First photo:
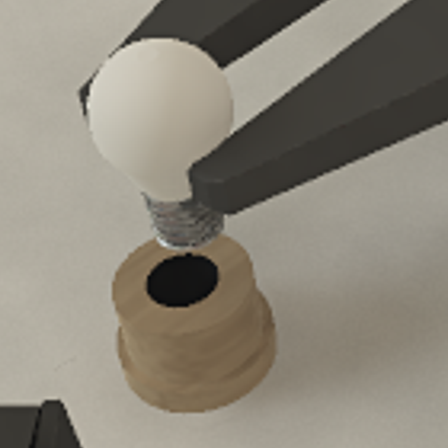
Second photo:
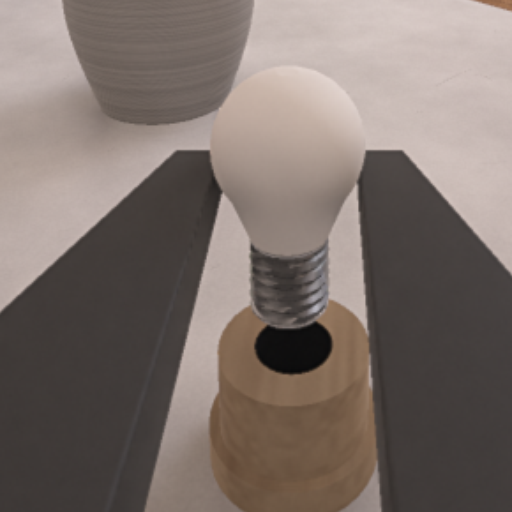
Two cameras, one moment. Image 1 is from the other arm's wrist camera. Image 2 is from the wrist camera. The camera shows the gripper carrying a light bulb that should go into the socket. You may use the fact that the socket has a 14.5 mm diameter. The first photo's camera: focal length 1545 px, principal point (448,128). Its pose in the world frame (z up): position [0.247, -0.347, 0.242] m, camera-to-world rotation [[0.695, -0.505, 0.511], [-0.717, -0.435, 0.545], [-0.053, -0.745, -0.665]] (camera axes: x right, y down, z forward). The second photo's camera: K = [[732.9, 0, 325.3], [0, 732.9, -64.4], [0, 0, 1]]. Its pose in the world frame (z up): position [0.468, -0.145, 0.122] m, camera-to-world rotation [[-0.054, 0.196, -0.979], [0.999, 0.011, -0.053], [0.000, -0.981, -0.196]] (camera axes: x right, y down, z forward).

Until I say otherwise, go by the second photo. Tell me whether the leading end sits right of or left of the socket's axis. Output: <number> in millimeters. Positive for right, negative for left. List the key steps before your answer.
Leading end at (289,302), socket at (293,344)
Gap along the axis ≈ 11.8 mm
Pushed straight in, it lands at (290,361)
Its miss has a component of 3.4 px left
Scale that way ≈ 5.52 px/mm
Offset = 3.4 / 5.52 = 0.6 mm
So: -0.6

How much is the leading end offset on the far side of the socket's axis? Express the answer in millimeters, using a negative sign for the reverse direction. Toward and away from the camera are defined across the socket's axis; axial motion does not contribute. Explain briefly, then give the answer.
The second photo: leading end at (289,302), socket at (293,344)
The first photo: leading end at (189,227), socket at (182,280)
Let g be the gap along the axis, d the offset away from the second photo's camera, and s the offset to the right in the second photo
s ≈ -0.6 mm
In the second photo it looks 6.4 mm out along the axis: 0.76 g + 0.65 d = 6.4
In the first photo it looks 9.5 mm out along the axis: 0.7 g - 0.41 d + 0.59 s = 9.5
Solving: g = 11.8 mm, d = -3.9 mm
So: -3.9
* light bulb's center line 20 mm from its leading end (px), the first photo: (171,151)
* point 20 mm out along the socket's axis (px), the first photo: (164,207)
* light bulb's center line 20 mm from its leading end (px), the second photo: (288,198)
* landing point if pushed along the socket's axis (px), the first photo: (199,269)
